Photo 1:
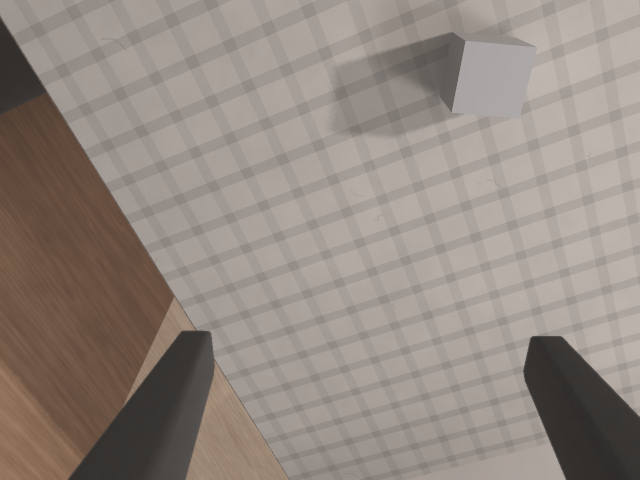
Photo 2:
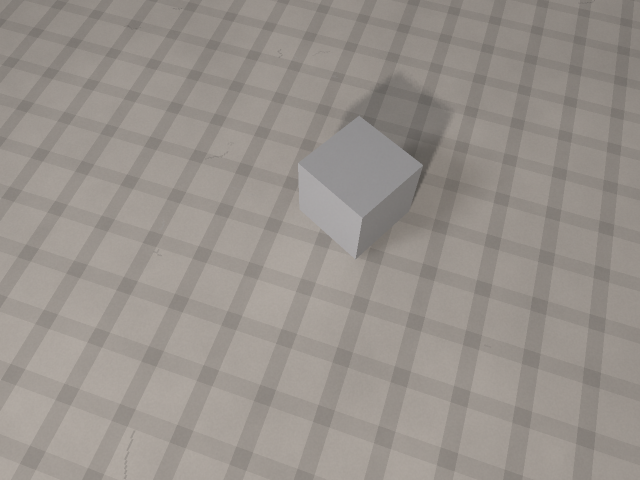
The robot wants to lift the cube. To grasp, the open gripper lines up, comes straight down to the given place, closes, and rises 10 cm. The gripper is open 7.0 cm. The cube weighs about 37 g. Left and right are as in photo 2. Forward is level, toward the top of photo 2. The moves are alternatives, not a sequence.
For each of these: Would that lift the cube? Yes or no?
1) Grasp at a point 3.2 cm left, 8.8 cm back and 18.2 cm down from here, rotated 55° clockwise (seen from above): No
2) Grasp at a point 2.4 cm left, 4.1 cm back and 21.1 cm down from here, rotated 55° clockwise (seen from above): No
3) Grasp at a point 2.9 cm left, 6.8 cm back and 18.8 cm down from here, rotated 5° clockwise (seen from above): Yes
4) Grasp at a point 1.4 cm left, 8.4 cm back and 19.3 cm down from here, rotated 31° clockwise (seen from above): No
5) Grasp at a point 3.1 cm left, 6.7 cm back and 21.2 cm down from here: Yes
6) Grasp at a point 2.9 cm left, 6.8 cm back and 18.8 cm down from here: Yes
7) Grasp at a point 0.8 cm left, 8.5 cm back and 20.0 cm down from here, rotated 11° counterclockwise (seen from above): No
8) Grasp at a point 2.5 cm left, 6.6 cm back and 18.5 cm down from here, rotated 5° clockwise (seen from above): Yes
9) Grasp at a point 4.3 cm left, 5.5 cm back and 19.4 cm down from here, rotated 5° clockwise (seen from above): Yes
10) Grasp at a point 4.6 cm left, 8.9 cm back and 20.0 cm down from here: No
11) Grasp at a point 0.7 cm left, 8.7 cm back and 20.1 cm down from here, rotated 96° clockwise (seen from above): No
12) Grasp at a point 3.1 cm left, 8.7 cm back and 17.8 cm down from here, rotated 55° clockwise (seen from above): No
